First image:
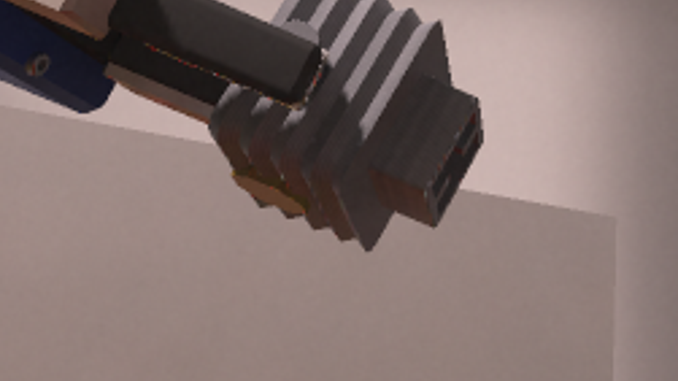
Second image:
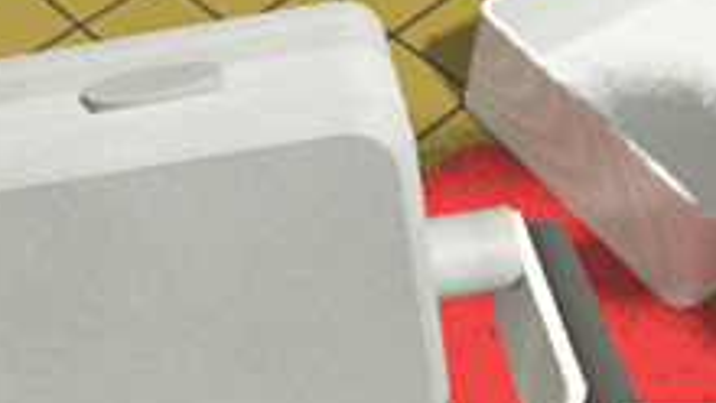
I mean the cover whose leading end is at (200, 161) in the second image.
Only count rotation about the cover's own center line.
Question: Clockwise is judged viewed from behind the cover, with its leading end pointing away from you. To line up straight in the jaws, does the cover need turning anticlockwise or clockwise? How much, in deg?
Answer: clockwise, 10 deg
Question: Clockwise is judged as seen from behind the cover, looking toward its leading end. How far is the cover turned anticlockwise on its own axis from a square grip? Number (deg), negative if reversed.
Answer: 10
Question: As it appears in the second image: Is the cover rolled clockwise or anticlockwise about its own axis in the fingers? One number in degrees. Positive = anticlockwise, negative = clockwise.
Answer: 10
